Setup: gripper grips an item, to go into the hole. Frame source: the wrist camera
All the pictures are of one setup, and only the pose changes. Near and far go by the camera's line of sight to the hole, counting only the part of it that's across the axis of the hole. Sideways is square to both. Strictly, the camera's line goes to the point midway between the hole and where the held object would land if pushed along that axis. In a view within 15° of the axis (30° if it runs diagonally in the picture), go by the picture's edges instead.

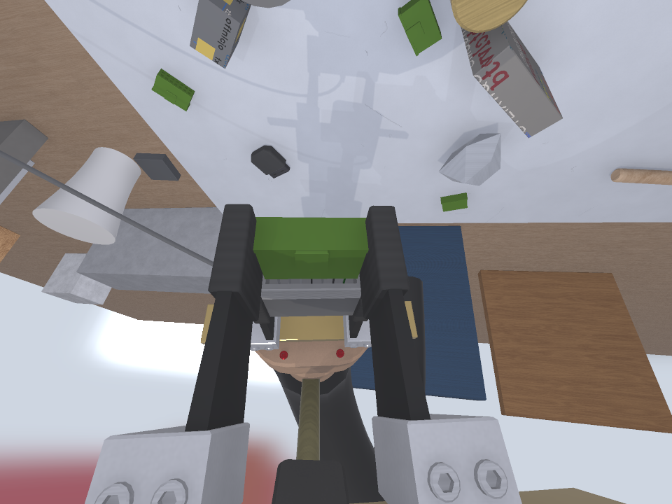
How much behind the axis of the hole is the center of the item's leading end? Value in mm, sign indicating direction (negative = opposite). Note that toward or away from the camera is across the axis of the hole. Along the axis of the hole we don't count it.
0.0
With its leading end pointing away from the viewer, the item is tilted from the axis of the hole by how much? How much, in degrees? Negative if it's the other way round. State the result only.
0
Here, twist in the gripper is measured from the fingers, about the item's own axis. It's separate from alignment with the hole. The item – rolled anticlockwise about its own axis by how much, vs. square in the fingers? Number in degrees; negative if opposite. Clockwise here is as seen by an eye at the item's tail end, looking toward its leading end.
0

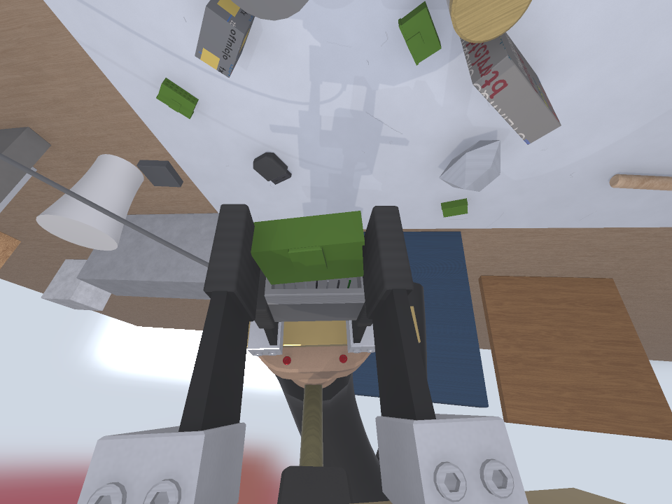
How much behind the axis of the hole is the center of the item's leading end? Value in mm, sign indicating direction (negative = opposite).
-0.2
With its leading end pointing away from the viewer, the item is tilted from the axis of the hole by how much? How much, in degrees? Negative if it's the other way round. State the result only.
-3
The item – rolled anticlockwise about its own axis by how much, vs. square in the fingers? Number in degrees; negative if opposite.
0

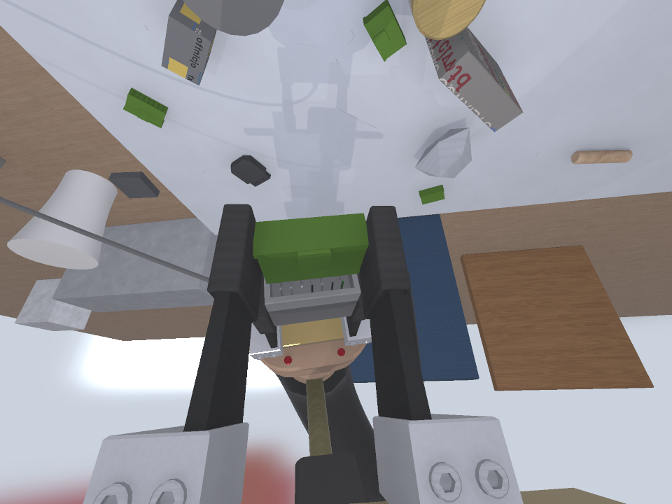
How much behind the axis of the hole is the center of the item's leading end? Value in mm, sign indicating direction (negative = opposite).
-0.2
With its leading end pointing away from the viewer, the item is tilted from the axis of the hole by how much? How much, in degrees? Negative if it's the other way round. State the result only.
0
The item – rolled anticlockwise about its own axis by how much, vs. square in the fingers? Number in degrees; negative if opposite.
6

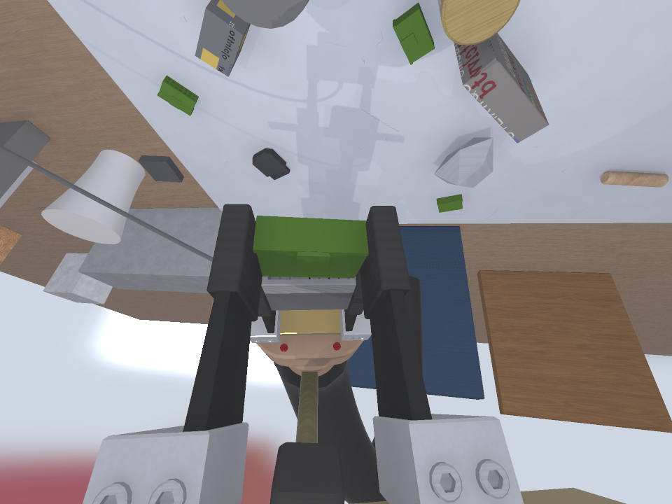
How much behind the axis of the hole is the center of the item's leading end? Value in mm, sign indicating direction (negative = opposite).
-5.1
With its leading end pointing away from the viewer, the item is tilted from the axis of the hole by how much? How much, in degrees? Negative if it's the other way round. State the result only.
3
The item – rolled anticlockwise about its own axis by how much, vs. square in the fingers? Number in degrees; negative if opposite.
0

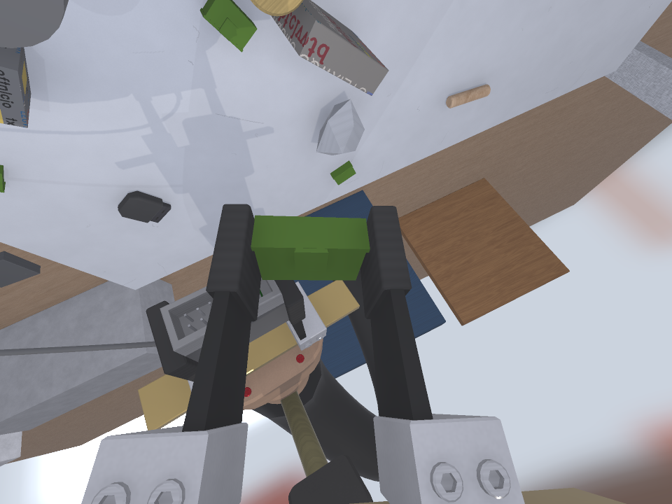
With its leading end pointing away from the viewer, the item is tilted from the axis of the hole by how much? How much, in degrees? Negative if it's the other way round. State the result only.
0
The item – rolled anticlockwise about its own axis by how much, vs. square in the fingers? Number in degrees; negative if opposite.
0
